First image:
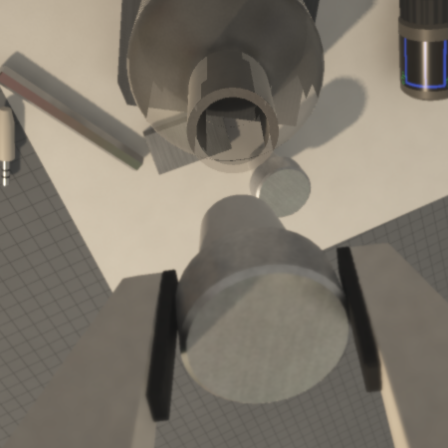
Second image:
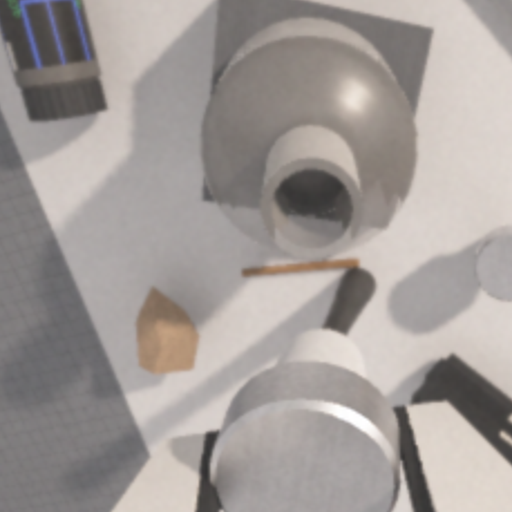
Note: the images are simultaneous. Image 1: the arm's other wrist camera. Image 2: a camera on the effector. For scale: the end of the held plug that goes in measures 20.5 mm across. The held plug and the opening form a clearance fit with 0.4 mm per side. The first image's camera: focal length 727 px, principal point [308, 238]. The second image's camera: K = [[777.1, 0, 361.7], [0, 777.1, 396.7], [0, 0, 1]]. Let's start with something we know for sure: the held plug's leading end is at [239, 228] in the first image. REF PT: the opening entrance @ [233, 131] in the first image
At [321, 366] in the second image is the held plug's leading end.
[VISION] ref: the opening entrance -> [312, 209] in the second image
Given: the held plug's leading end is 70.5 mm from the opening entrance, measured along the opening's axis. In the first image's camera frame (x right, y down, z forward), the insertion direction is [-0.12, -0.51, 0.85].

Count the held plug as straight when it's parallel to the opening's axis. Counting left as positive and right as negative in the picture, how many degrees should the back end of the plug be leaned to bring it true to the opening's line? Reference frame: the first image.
5.1°
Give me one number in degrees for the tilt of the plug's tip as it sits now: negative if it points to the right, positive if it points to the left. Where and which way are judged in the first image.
+5.1°
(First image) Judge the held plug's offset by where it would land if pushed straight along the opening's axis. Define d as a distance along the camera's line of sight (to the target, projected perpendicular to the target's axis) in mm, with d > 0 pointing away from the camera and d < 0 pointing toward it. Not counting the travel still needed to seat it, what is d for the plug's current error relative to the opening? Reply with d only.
-7.9
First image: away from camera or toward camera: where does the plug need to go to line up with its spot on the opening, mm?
away from camera, 7.9 mm
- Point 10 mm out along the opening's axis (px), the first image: [234, 145]
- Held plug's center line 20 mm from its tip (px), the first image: [253, 283]
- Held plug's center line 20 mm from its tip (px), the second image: [313, 424]
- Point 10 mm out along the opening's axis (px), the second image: [312, 222]
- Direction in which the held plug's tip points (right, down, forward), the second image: [0.02, -0.51, 0.86]
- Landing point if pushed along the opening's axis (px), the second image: [316, 238]
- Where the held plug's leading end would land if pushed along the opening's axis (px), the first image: [228, 106]
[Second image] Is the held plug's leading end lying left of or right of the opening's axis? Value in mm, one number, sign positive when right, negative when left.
0.8
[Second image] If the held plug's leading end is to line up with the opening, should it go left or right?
Left
